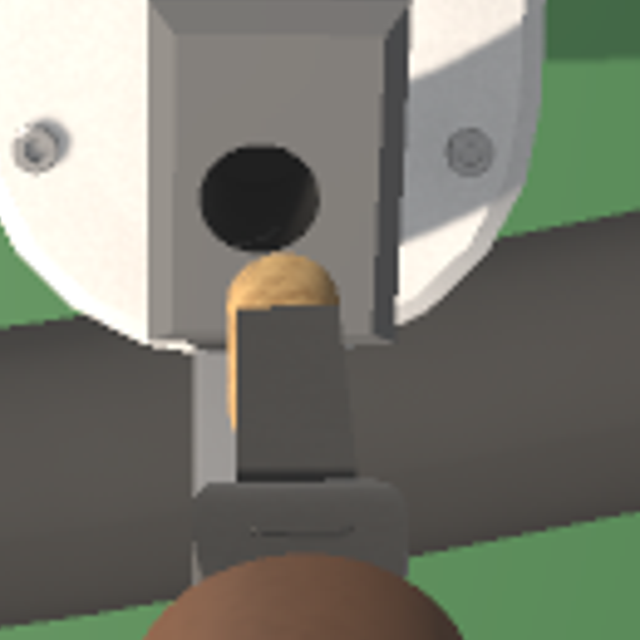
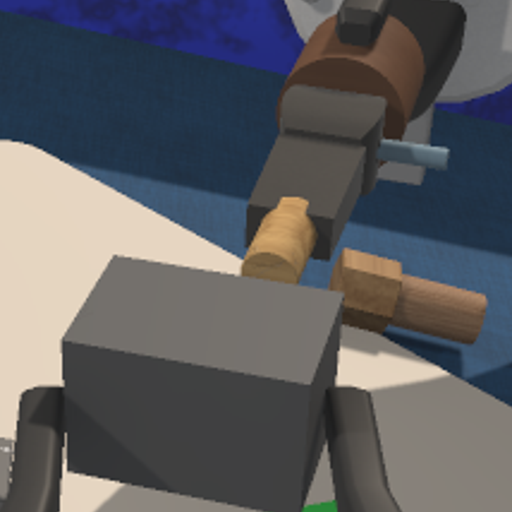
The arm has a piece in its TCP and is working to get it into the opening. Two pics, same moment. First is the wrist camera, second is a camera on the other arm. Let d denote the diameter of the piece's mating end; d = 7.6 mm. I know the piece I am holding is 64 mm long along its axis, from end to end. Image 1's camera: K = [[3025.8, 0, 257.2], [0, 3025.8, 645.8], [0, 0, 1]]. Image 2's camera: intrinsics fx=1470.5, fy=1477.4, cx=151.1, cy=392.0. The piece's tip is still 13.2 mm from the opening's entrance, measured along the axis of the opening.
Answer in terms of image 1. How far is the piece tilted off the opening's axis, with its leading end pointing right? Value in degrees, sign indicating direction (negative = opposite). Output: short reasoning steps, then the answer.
Leading end at (283, 300)
30 mm back along its center line: (294, 543)
If it were straight, that would be at (294, 543)
The difference has a component of 0.0 px left
At about 16.65 px/mm, that's 0.0 / 16.65 = 0.0 mm
Its tail end leans asin(0.0 / 30) = 0° that way
Final answer: 0

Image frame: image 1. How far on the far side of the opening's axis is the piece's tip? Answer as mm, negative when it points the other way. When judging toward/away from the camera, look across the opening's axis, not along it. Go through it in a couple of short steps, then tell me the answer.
Image 1: leading end at (283, 300), opening at (259, 199)
Image 2: leading end at (268, 277), opening at (235, 323)
Let g be the gap along the axis, d the offset away from image 1's camera, and s the offset to the right in image 1
s ≈ 1.3 mm
In image 1 it looks 6.9 mm out along the axis: 0.45 g + 0.89 d - 0.01 s = 6.9
In image 2 it looks 1.3 mm across the axis (right is positive): 0.97 d + 0.26 s = 1.3
Solving: g = 13.4 mm, d = 1.0 mm
Final answer: 1.0
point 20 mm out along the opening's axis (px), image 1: (264, 338)
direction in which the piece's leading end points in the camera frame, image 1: [-0.02, -0.58, 0.81]
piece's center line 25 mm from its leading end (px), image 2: (310, 183)
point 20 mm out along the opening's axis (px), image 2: (274, 239)
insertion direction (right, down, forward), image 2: [-0.29, 0.58, -0.76]
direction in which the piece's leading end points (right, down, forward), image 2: [-0.29, 0.58, -0.76]
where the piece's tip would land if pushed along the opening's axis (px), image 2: (242, 334)
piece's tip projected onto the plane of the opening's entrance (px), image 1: (278, 210)
